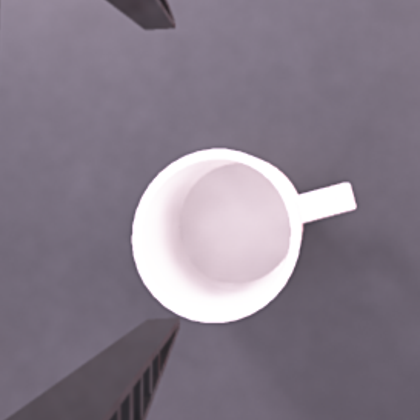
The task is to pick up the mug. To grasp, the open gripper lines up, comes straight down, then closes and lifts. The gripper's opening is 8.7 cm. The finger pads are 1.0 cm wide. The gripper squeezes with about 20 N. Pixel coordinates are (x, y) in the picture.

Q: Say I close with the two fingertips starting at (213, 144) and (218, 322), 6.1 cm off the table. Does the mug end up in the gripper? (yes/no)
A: yes
